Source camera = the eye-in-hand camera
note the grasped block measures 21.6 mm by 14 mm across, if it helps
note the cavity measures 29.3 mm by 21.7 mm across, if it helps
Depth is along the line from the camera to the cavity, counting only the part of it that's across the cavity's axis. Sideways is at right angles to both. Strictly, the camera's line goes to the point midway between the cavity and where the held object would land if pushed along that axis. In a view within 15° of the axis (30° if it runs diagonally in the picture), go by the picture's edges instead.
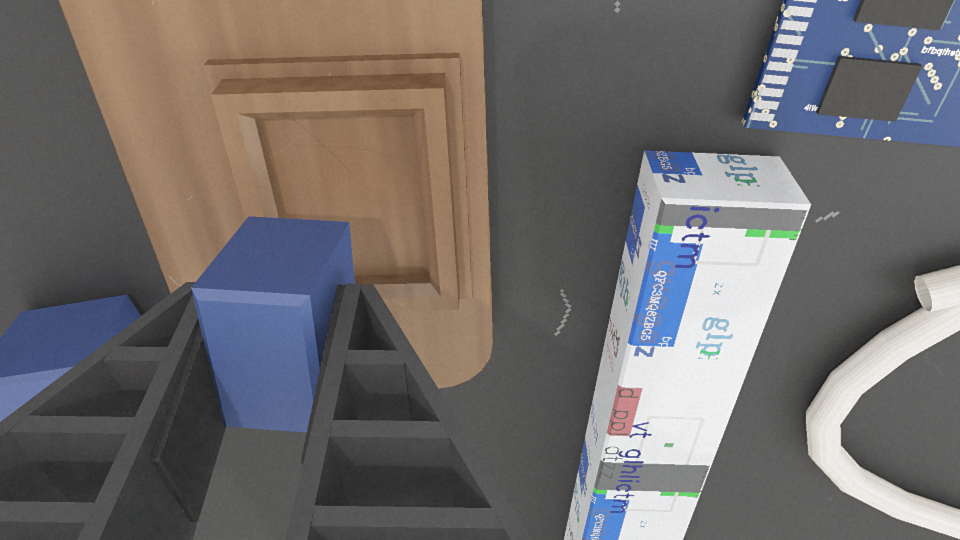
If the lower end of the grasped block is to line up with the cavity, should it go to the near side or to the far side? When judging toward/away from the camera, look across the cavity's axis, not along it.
near side
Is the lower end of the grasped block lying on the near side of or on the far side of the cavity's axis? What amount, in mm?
8.9 mm to the far side
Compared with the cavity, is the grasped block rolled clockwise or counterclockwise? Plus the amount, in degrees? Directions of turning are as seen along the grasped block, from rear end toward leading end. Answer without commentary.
2 deg clockwise
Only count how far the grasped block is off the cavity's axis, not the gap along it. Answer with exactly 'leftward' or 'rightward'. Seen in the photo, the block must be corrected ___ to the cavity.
rightward
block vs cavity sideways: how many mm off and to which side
2.5 mm, left
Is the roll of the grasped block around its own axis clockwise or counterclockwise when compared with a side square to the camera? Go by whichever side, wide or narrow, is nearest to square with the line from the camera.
counterclockwise
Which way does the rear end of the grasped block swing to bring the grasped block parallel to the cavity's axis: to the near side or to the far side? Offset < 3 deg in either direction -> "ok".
far side
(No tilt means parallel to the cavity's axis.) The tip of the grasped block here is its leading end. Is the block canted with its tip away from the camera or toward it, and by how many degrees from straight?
Tip away from the camera, 4°
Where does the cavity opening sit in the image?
(348, 213)
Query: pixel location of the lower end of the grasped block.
(309, 282)
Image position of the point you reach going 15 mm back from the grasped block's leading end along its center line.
(274, 344)
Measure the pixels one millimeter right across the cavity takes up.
7.0
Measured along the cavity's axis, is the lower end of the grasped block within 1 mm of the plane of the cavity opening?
no
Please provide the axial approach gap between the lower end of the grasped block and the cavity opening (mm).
6.7
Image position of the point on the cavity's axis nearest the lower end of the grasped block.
(340, 240)
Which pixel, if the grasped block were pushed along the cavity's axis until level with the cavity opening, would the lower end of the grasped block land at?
(318, 254)
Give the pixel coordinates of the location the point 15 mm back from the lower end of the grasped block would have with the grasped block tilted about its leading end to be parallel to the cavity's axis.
(287, 354)
